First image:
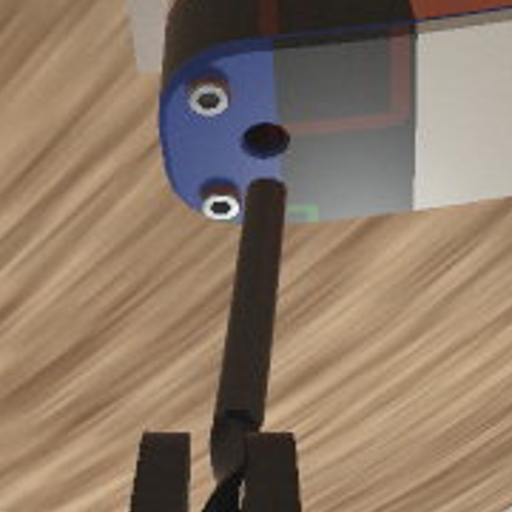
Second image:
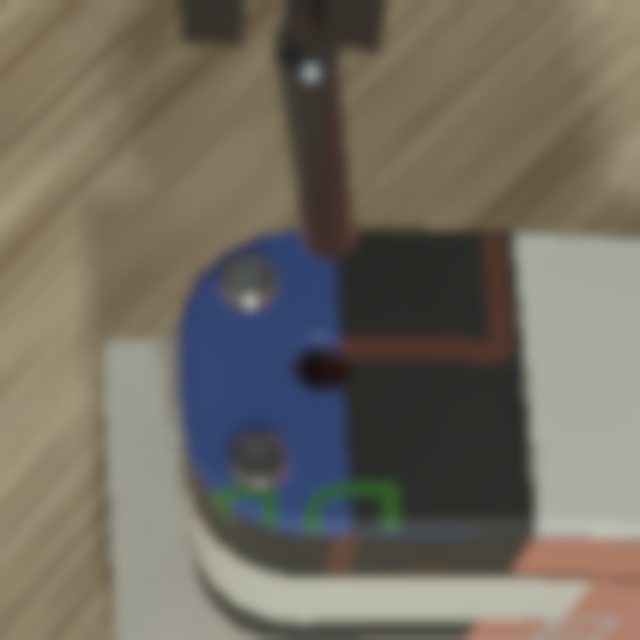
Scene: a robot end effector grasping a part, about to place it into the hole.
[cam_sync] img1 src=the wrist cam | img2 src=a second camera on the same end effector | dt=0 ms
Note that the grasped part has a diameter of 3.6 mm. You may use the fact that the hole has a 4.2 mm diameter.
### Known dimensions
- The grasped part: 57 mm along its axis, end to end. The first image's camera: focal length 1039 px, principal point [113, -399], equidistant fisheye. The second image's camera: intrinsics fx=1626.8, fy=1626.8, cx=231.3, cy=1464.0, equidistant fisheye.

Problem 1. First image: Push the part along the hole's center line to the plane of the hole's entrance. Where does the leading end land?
[263, 105]
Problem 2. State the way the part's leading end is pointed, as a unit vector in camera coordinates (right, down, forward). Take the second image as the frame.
[0.10, -0.29, 0.95]
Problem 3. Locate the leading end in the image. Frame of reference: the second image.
[328, 240]
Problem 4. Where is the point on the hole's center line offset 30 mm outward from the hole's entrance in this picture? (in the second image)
[348, 180]
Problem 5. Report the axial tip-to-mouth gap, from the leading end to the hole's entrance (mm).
12.1 mm
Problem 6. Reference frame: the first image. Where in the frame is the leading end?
[266, 188]
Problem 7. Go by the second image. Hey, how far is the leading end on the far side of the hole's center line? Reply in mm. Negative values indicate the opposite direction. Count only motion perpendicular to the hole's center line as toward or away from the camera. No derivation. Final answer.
4.8
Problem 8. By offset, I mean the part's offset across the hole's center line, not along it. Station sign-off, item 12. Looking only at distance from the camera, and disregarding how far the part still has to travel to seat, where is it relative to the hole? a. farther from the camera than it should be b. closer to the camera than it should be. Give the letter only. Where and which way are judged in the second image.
a
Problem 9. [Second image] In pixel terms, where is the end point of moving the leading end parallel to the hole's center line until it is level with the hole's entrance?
[319, 308]
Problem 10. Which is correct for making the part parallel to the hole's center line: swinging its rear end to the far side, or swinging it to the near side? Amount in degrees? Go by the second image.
far side, 1°
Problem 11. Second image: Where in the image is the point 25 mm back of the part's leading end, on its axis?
[307, 55]
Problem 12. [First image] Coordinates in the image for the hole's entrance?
[264, 140]
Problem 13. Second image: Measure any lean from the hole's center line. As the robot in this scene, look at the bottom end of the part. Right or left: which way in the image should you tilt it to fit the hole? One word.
left
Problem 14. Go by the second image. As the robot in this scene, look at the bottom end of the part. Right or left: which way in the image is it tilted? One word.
right
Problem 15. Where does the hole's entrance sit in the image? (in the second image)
[321, 363]
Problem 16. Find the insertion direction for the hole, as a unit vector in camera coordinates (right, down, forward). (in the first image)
[0.09, -0.21, 0.97]
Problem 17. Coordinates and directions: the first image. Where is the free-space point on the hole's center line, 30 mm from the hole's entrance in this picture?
[273, 377]
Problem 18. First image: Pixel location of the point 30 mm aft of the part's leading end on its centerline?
[230, 473]
